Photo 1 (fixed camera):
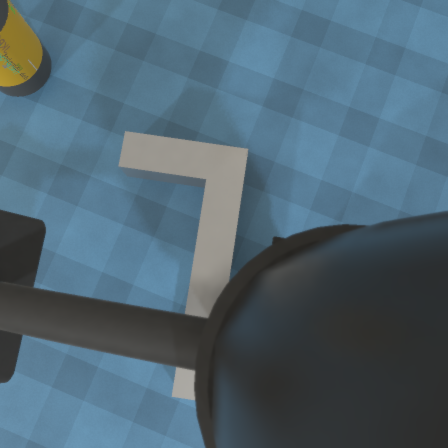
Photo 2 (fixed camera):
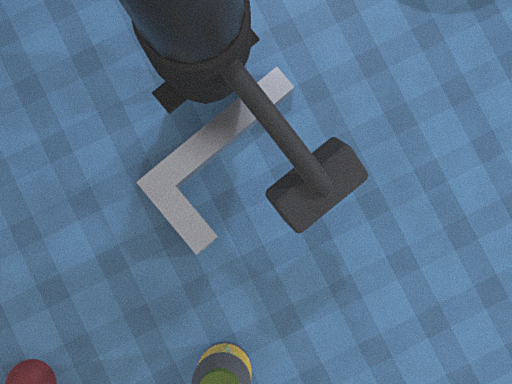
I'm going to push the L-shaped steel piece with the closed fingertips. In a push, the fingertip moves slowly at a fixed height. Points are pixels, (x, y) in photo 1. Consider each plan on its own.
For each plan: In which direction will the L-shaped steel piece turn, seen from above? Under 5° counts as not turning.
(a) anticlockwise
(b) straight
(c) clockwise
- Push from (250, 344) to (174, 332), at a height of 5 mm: c
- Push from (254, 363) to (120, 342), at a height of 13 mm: c
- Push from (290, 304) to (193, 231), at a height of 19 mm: b
